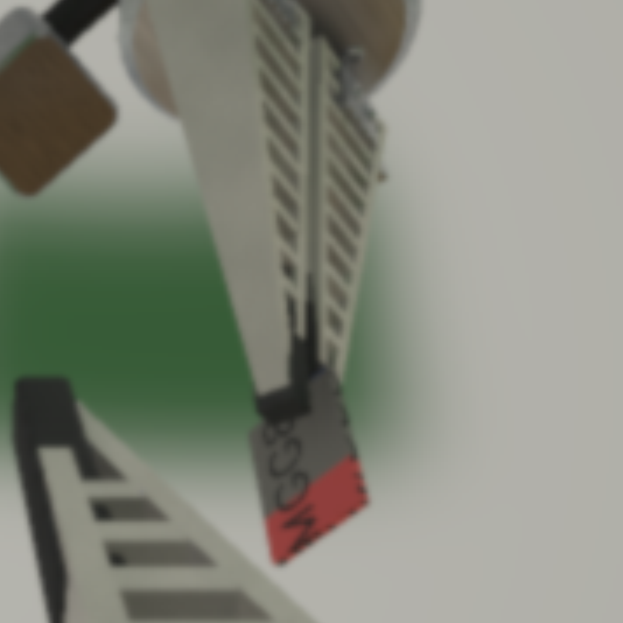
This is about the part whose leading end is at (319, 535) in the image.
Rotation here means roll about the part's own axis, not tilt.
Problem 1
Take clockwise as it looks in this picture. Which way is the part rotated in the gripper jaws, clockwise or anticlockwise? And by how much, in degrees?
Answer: anticlockwise, 22.2 degrees
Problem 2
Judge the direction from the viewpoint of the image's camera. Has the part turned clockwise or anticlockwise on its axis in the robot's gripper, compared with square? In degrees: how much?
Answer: anticlockwise, 22.2 degrees
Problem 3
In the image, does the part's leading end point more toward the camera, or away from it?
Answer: toward
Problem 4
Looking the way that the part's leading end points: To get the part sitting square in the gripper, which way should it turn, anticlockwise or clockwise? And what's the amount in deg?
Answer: anticlockwise, 22.2 degrees
